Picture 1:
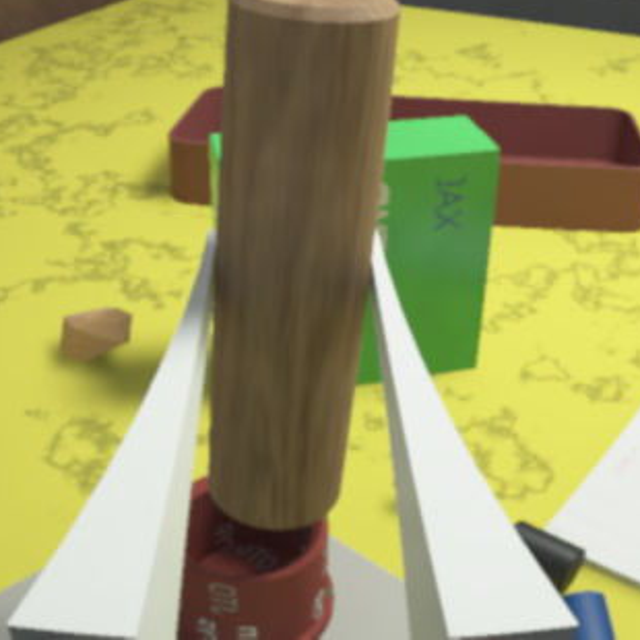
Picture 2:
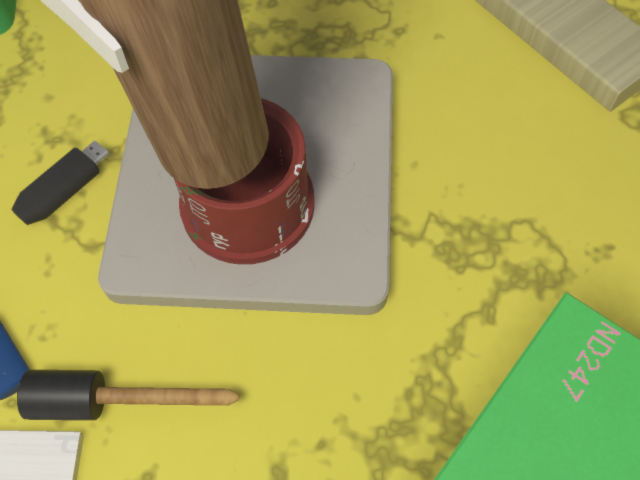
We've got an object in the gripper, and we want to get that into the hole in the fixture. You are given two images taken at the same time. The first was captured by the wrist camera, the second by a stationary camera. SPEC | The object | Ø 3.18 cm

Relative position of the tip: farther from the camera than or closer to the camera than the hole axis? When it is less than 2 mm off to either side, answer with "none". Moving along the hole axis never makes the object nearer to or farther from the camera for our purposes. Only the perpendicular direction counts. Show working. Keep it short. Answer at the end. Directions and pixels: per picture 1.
Picture 1: tip at (274, 488), hole at (245, 521)
Picture 2: tip at (213, 142), hole at (236, 149)
Let g be the gap along the axis, d the offset away from picture 1's camera, and s the offset to the right in picture 1
s ≈ 7.2 mm
In picture 1 it looks 7.8 mm out along the axis: 0.69 g + 0.72 d - 0.02 s = 7.8
In picture 2 it looks 3.2 mm out along the axis: 0.57 g - 0.7 d - 0.43 s = 3.2
Solving: g = 11.3 mm, d = 0.2 mm
=> none

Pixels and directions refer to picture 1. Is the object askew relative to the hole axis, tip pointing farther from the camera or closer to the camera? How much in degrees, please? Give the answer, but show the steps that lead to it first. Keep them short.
If it were straight, the object would be seen about 46° from end-on
It's seen about 46° from end-on
Its tail end leans 46 - 46 = 0°
=> 0°
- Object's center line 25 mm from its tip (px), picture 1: (280, 409)
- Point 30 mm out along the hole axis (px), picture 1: (241, 431)
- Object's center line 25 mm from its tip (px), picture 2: (194, 90)
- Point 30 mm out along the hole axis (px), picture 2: (224, 85)
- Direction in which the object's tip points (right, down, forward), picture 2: [0.07, 0.41, 0.91]
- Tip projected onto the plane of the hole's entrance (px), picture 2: (218, 164)
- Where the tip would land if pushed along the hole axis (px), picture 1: (274, 519)

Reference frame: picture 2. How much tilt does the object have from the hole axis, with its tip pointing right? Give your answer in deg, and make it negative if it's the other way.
3

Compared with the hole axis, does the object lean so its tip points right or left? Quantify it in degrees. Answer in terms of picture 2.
3° right

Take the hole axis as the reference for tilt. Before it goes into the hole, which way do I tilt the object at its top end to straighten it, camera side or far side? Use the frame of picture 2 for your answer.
Far side

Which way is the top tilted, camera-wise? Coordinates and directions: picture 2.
Toward the camera.
